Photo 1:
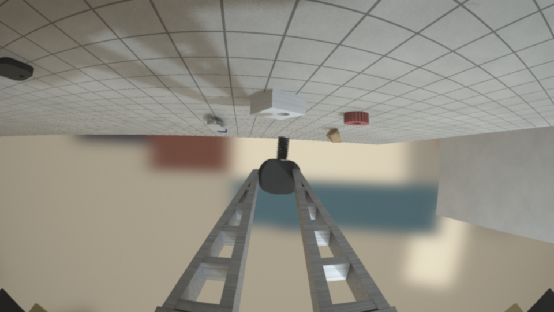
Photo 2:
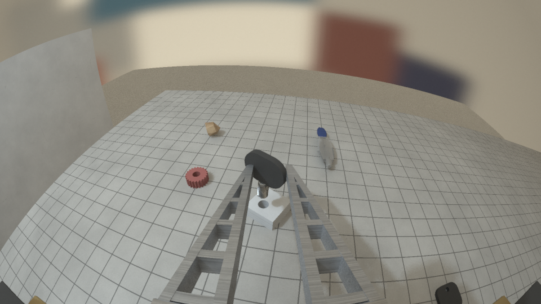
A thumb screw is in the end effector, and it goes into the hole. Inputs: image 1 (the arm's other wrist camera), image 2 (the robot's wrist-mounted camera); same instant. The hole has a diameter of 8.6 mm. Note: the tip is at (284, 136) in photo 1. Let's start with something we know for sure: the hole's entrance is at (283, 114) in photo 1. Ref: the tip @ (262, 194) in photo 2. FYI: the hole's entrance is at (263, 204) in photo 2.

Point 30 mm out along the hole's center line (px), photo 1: (281, 160)
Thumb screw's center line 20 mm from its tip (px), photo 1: (281, 168)
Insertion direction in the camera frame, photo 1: [0.03, -1.00, 0.02]
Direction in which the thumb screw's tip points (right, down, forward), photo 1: [0.09, -0.99, 0.05]
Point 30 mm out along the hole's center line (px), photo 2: (263, 175)
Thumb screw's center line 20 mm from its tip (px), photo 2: (264, 174)
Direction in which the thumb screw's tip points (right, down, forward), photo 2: [-0.09, 0.79, 0.61]
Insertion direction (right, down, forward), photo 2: [-0.03, 0.81, 0.58]
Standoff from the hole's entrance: 15.5 mm
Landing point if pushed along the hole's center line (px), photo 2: (262, 208)
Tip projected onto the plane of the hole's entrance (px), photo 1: (284, 112)

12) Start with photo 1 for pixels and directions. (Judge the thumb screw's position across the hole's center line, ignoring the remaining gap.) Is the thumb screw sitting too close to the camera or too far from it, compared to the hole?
Too close

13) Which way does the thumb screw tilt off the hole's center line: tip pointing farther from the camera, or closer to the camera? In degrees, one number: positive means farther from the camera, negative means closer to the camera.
+2
